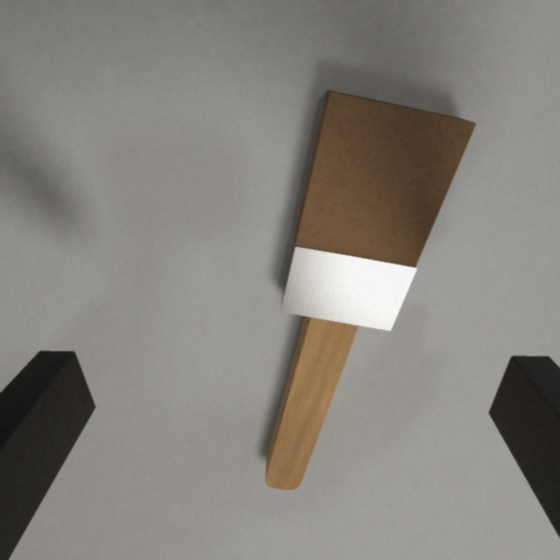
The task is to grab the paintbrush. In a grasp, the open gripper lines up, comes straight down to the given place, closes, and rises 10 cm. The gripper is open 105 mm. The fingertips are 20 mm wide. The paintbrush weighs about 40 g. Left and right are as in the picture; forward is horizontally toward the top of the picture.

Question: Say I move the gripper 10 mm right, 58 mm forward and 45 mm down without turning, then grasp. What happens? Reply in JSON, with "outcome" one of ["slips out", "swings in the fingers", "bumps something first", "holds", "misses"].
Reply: {"outcome": "holds"}
